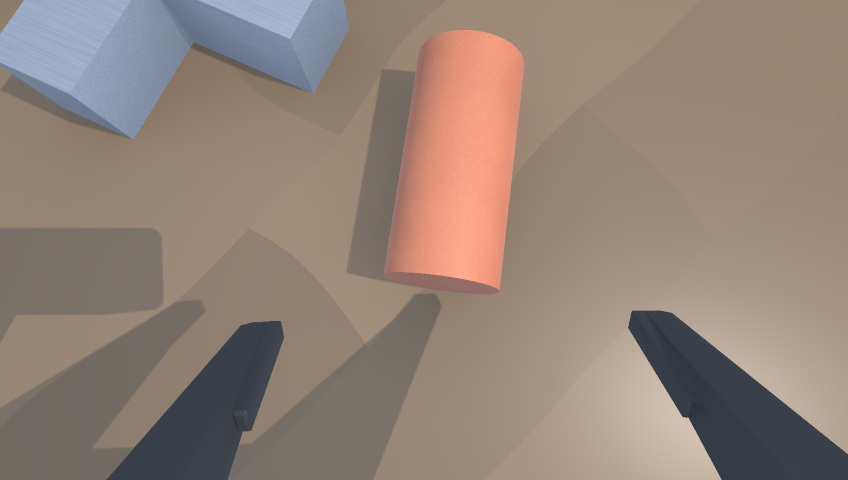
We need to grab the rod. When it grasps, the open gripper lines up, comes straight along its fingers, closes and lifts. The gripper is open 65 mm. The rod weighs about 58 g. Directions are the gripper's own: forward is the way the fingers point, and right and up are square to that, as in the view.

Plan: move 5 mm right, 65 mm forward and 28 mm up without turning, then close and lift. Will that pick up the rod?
No.

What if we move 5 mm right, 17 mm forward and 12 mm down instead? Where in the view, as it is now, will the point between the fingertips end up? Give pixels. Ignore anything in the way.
(472, 321)

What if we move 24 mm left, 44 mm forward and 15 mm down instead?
(356, 273)
